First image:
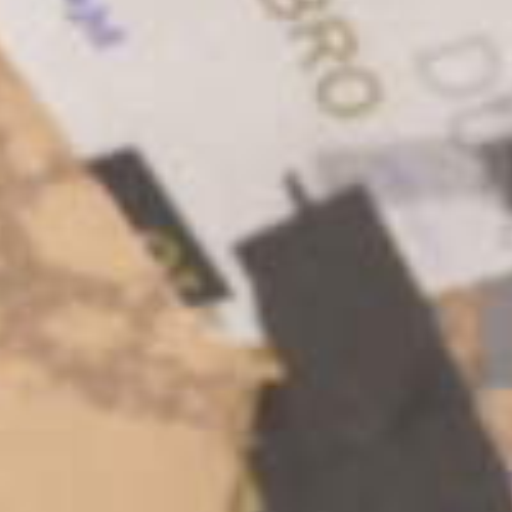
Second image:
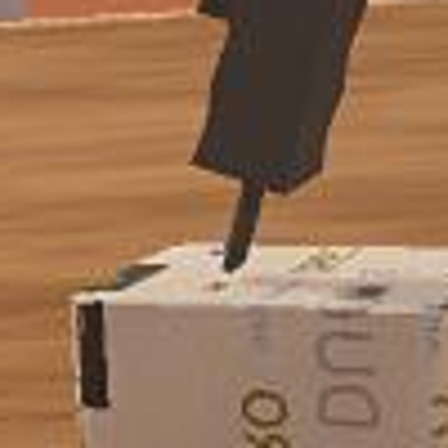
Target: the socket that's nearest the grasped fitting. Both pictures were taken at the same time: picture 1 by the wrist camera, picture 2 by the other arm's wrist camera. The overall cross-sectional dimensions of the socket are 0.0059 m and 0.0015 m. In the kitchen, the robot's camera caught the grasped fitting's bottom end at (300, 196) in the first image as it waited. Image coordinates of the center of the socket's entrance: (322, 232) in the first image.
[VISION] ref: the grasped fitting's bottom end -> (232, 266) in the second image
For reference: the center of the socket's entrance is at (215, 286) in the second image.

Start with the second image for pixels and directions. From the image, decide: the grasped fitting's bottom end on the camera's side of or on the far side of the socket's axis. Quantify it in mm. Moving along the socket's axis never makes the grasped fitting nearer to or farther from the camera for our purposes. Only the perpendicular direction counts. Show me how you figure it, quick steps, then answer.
The second image: tip at (232, 266), socket at (215, 286)
The first image: tip at (300, 196), socket at (322, 232)
Let g be the gap along the axis, d the offset away from the second image's camera, and s the offset to the right in the second image
s ≈ 2.0 mm
In the second image it looks 2.1 mm out along the axis: 0.98 g + 0.19 d = 2.1
In the first image it looks -2.0 mm across the axis (right is positive): -0.8 d + 0.6 s = -2.0
Solving: g = 1.4 mm, d = 4.0 mm
=> far side, 4.0 mm
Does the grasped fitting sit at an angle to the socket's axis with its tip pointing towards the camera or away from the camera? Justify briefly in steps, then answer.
If it were straight, the grasped fitting would be seen about 80° from end-on
It's seen about 71° from end-on
Its back end leans 80 - 71 = 9° towards the camera, so its tip points away from the camera
=> away
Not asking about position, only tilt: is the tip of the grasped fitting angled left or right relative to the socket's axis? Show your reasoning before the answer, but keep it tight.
Tip at (232, 266)
20 mm back along its center line: (277, 92)
If it were straight, that would be at (223, 82)
The difference has a component of 53.0 px right
At about 9.45 px/mm, that's 53.0 / 9.45 = 5.6 mm
Its back end leans asin(5.6 / 20) = 16° that way, so its tip points left
=> left
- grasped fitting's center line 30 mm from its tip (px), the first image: (403, 441)
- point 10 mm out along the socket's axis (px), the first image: (310, 314)
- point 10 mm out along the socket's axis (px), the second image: (210, 193)
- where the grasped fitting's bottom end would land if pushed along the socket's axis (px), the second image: (233, 279)
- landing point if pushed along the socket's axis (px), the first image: (302, 185)
